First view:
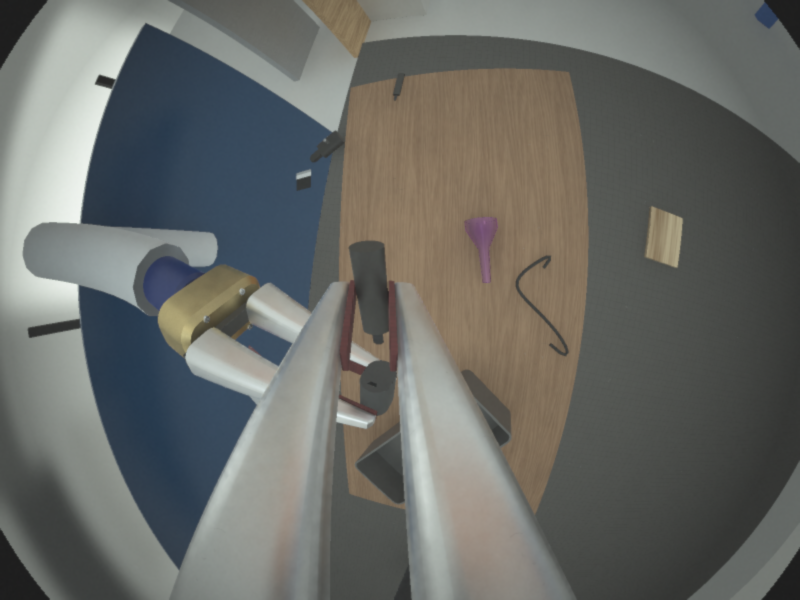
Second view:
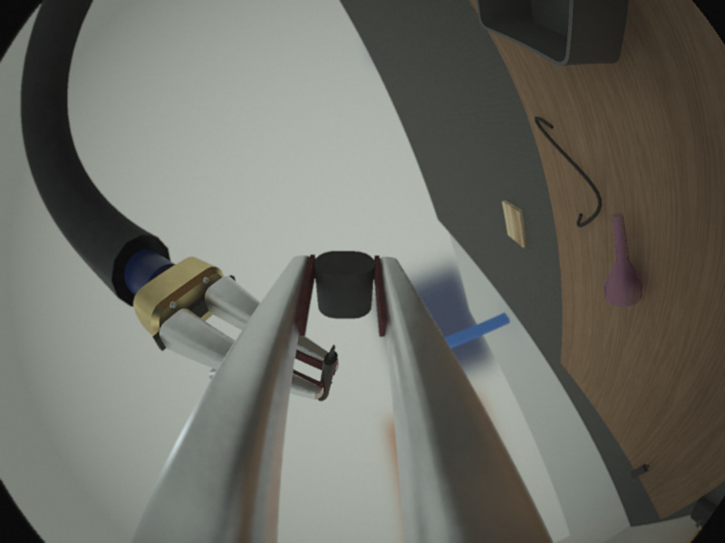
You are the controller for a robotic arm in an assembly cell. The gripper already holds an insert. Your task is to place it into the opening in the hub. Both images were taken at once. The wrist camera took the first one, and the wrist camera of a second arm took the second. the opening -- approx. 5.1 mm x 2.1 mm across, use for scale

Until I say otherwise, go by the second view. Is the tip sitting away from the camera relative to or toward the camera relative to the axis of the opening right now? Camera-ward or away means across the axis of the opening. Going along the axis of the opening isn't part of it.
away
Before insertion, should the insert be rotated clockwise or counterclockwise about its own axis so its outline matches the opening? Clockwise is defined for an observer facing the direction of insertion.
clockwise
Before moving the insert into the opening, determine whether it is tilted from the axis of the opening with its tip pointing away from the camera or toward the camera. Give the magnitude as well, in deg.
away, 2 deg
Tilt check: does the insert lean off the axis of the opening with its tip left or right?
right
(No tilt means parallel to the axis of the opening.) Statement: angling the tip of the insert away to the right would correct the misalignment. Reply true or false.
false
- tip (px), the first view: (379, 343)
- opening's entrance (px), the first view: (372, 383)
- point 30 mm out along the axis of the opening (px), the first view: (374, 340)
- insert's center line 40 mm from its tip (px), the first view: (369, 268)
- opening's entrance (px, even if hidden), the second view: (330, 305)
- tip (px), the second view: (333, 345)
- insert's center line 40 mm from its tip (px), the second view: (324, 387)
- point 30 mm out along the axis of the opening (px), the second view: (333, 350)
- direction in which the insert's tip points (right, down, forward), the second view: [0.22, -0.83, -0.50]
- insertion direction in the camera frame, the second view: [0.05, -0.82, -0.57]
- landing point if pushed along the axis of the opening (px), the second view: (330, 302)
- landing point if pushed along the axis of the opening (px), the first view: (376, 385)
